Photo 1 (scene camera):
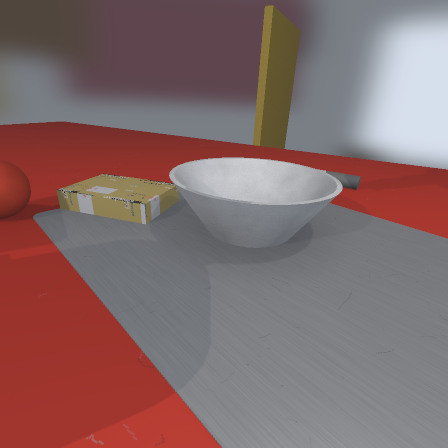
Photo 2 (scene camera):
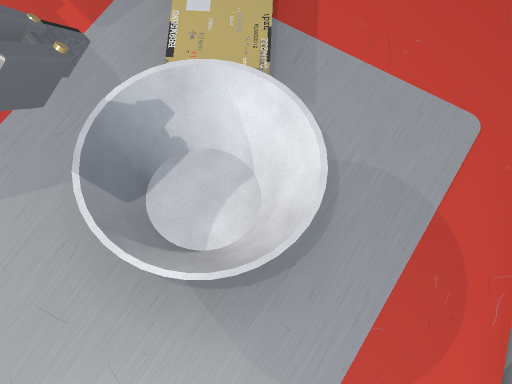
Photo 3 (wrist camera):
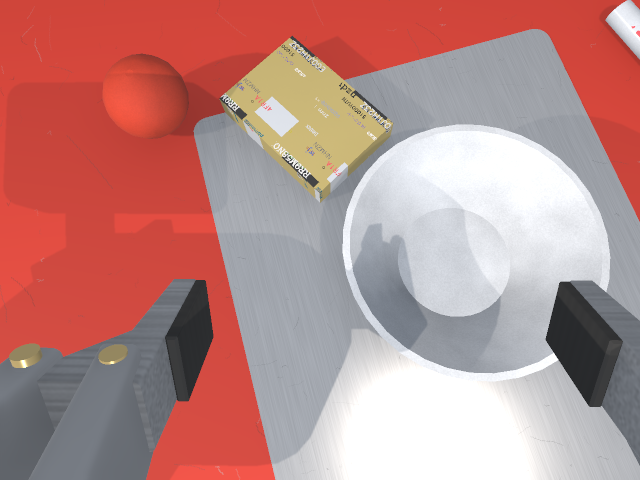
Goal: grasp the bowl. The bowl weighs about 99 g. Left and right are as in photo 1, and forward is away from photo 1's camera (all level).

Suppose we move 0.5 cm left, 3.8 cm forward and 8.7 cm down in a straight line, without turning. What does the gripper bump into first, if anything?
Nothing
